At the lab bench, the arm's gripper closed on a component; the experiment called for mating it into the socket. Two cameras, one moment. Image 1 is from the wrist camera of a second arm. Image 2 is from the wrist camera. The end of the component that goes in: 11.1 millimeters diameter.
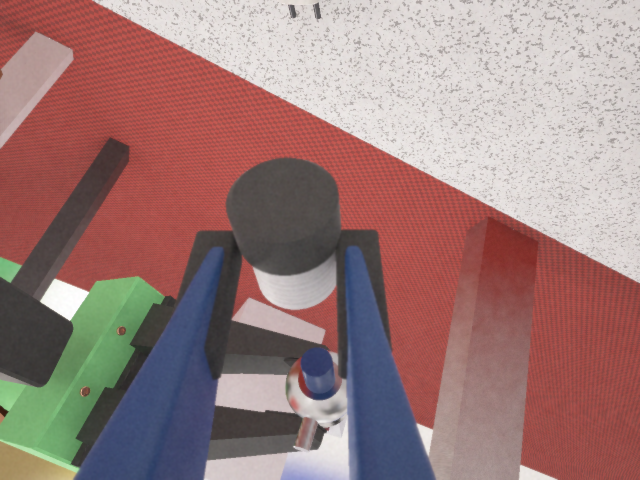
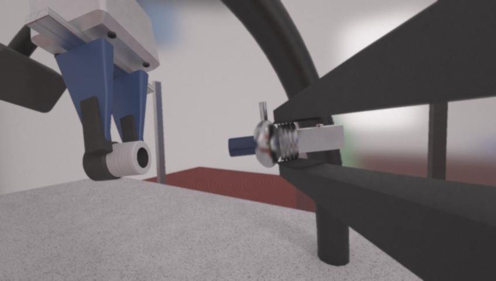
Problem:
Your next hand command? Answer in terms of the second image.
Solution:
It's lined up and straight, so guide it straight in.
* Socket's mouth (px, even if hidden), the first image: (298,274)
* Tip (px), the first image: (316,361)
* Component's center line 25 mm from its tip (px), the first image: (322,388)
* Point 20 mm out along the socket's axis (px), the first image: (306,312)
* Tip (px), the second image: (229,147)
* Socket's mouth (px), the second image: (142,157)
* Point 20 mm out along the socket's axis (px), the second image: (174,154)
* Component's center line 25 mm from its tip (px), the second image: (273,143)
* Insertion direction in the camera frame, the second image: [-0.99, 0.10, 0.10]
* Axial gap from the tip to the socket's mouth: 53 mm
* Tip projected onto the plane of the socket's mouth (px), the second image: (142,156)
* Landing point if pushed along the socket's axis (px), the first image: (298,276)
